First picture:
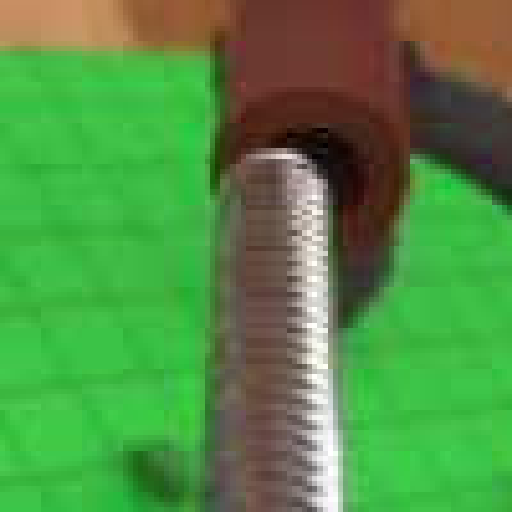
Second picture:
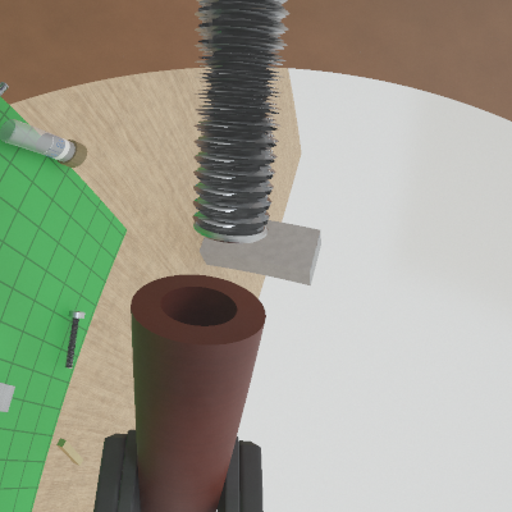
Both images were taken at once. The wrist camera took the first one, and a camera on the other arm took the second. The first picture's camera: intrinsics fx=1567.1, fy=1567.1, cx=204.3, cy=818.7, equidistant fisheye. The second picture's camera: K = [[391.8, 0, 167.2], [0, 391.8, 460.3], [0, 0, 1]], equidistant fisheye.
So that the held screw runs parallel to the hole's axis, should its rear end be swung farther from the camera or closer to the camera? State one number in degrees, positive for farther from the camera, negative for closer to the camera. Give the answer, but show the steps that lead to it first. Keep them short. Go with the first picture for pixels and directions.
Tip at [273, 194]
30 mm back along its center line: [269, 481]
If it were straight, that would be at [259, 462]
The difference has a component of 19.0 px farther from the camera
At about 14.08 px/mm, that's 19.0 / 14.08 = 1.3 mm
Its rear end leans asin(1.3 / 30) = 2° that way, so its tip points closer to the camera
Answer: -2

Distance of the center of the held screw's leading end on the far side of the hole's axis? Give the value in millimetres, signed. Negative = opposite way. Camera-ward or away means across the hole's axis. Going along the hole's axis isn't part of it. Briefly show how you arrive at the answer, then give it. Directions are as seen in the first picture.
The first picture: tip at [273, 194], hole at [310, 176]
The second picture: tip at [230, 230], hole at [198, 304]
Let g be the gap along the axis, d the offset away from the first picture's camera, and s the offset to the right in the first picture
s ≈ -2.6 mm
In the first picture it looks 1.3 mm out along the axis: 0.48 g + 0.88 d + 0.02 s = 1.3
In the second picture it looks 8.5 mm out along the axis: 0.86 g - 0.07 d - 0.51 s = 8.5
Solving: g = 8.1 mm, d = -2.9 mm
Answer: -2.9
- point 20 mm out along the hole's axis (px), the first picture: [308, 323]
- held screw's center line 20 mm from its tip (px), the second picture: [240, 43]
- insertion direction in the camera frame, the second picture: [-0.03, 0.58, 0.81]
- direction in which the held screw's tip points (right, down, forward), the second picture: [0.01, 0.57, 0.82]
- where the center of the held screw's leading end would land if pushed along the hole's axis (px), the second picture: [221, 294]
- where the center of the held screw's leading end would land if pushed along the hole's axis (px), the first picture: [276, 141]

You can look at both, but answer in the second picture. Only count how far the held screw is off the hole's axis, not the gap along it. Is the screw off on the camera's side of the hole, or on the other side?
the other side

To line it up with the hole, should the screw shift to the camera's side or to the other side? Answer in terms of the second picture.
the camera's side
